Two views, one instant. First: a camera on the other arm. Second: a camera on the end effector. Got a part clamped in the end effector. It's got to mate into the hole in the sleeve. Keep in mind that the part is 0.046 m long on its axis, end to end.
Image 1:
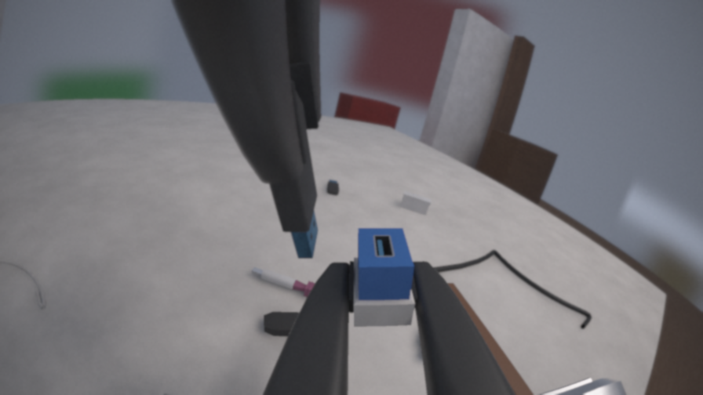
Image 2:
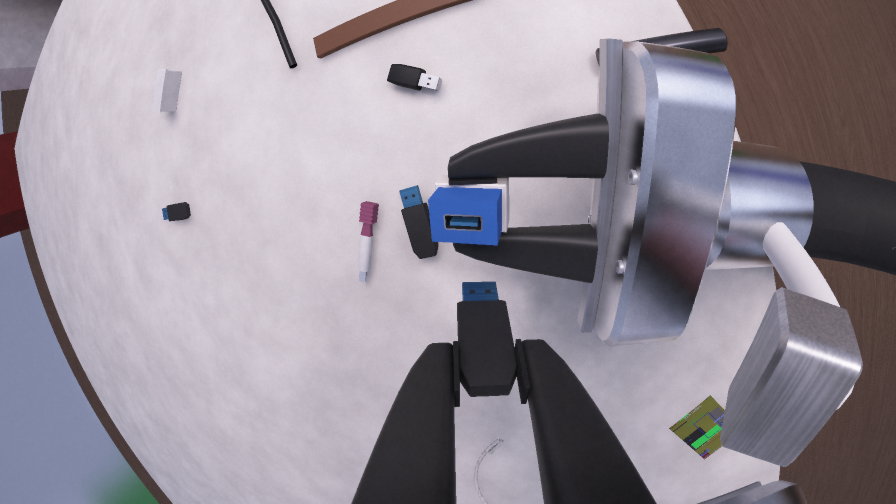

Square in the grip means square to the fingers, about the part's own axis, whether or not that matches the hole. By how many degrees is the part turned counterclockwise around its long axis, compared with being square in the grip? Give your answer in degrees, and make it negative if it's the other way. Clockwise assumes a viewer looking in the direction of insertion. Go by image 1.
0.0

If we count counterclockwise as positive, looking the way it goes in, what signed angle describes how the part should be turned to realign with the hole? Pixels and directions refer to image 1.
2.9°

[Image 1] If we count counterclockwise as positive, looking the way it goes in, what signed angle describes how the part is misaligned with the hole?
-2.9°

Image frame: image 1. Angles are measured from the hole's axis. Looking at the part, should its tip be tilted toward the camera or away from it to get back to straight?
toward

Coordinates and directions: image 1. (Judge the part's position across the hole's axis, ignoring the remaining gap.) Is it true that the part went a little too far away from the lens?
No

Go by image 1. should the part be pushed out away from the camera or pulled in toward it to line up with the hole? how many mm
pushed out away from the camera, 4.9 mm

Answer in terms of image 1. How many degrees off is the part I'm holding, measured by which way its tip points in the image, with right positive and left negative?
4.2°
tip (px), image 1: [308, 244]
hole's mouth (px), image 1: [383, 245]
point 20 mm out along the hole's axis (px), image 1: [386, 186]
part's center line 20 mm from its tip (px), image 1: [295, 189]
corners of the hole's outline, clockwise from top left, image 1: [374, 235], [388, 235], [392, 256], [377, 256]
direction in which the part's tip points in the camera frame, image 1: [0.07, 0.78, 0.62]
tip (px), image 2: [478, 286]
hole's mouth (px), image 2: [462, 222]
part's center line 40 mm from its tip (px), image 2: [488, 373]
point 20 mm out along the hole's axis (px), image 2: [448, 250]
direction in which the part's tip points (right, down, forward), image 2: [-0.01, -0.56, 0.83]
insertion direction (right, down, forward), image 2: [0.24, -0.50, 0.83]
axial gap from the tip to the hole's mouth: 3.8 mm
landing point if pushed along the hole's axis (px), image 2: [480, 280]
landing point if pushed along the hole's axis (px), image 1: [309, 254]
